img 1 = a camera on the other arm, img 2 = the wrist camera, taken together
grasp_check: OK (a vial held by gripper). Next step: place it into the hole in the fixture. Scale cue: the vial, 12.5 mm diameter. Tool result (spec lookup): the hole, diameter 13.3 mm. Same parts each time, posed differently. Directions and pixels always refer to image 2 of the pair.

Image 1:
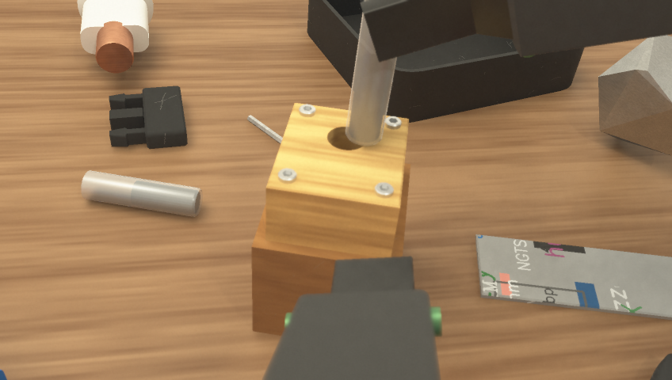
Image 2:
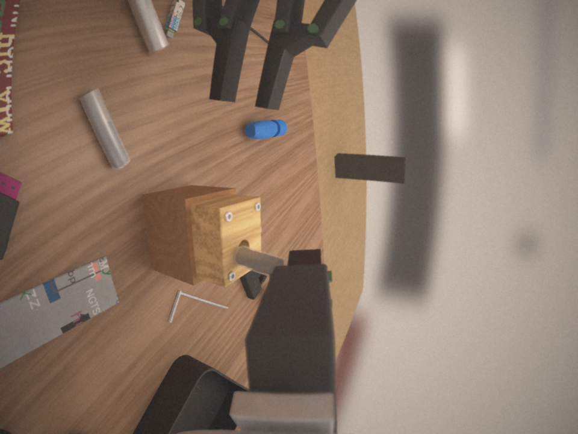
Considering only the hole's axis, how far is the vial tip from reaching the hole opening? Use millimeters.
1 mm

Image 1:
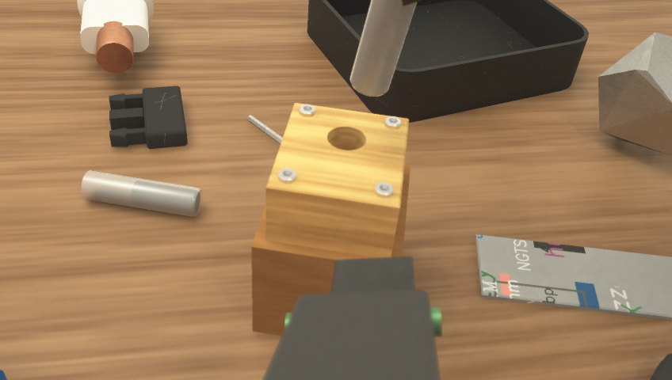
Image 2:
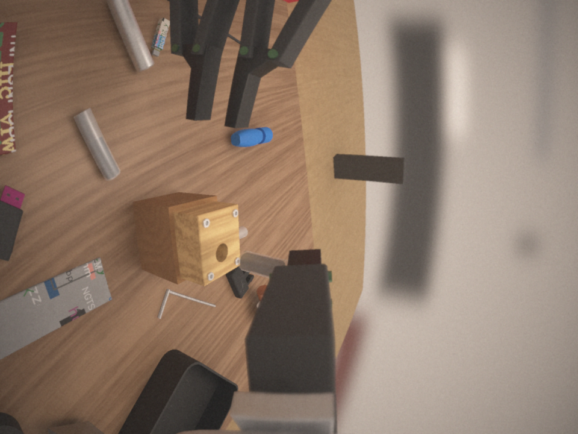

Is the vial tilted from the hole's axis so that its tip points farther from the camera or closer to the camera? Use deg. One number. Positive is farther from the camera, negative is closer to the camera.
8

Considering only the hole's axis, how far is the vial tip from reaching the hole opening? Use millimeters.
22 mm

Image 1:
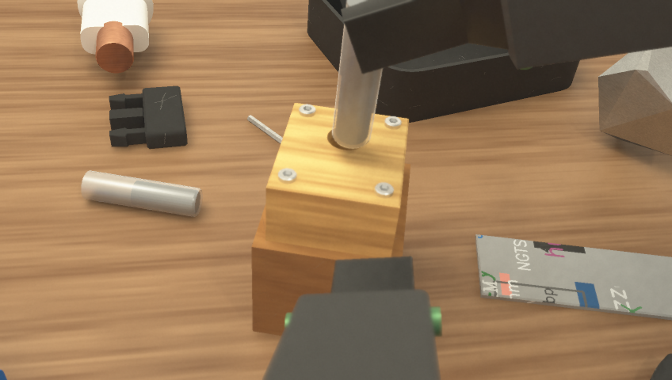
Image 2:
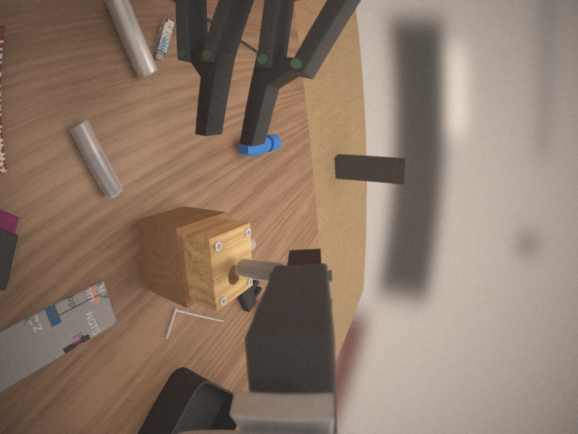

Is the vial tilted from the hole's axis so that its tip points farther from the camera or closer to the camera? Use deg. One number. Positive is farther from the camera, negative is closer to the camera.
5

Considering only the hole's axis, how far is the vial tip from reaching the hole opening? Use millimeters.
7 mm
